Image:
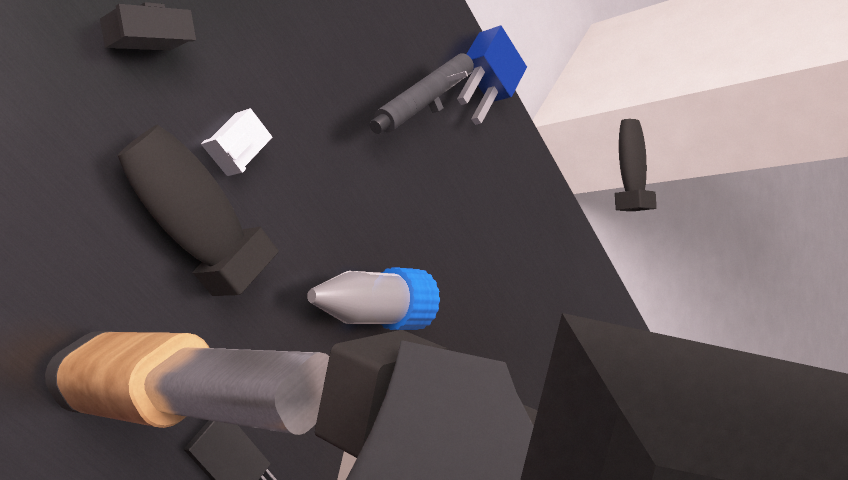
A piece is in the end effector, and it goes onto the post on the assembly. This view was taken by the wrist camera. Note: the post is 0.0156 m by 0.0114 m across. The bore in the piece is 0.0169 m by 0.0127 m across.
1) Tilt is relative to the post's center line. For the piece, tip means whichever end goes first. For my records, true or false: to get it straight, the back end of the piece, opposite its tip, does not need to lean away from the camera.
True
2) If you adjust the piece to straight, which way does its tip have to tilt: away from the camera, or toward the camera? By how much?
Away from the camera, 14 degrees
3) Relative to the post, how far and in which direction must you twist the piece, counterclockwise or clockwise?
Twist it 28° counterclockwise.
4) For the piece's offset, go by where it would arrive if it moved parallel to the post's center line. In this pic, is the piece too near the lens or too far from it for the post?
Too near
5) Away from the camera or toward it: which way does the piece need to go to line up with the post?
away
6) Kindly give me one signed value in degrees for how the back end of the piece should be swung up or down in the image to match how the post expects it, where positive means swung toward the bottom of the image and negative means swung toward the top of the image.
-17°
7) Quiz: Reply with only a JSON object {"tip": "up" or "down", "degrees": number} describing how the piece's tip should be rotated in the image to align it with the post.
{"tip": "down", "degrees": 17}
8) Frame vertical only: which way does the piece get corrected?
Toward the bottom
